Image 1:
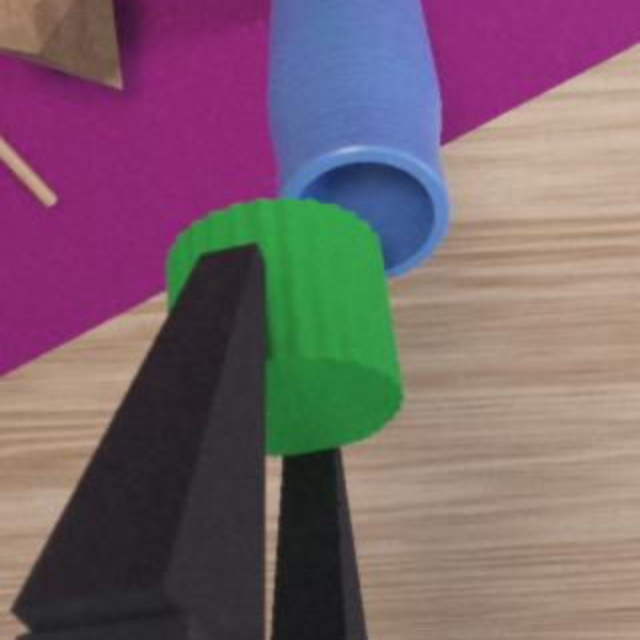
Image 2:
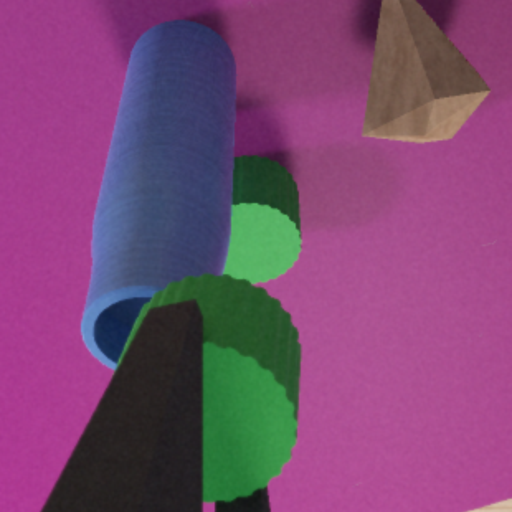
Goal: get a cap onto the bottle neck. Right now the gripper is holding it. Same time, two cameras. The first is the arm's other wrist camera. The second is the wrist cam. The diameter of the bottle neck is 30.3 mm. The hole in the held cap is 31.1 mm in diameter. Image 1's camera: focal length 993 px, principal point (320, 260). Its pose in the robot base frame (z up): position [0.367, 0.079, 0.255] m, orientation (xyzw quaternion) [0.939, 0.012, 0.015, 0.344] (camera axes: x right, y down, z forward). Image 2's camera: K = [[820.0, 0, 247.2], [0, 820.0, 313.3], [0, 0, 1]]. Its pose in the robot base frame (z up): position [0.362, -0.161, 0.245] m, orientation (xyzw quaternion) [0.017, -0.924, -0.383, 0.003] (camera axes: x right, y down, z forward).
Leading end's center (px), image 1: (274, 261)
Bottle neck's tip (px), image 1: (363, 220)
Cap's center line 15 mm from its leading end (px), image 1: (281, 339)
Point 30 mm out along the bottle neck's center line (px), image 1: (374, 343)
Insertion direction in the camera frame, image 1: [-0.02, -0.65, 0.76]
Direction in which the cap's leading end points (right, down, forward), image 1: [-0.10, -0.84, 0.54]
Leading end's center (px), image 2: (216, 350)
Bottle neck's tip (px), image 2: (148, 336)
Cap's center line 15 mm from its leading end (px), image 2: (207, 388)
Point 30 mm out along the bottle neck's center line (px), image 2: (134, 447)
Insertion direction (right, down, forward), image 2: [0.01, -0.71, 0.71]
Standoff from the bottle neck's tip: 6.9 mm
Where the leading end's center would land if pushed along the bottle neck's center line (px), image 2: (217, 327)
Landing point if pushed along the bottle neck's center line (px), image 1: (275, 236)
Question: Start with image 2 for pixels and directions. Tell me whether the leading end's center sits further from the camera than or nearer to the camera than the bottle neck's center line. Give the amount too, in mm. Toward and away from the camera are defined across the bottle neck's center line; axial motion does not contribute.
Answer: 5.1 mm nearer
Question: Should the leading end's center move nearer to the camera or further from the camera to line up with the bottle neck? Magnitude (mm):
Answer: 5.1 mm further
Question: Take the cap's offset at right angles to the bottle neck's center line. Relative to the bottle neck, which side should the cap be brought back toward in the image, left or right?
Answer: Left
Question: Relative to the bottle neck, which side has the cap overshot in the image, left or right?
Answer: Right
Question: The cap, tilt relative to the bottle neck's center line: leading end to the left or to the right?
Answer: Right
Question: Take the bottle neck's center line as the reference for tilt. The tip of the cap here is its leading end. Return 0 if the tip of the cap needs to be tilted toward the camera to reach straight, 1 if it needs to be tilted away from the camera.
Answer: 0
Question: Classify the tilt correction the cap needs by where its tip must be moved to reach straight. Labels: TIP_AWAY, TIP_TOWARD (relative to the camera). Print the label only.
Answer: TIP_TOWARD
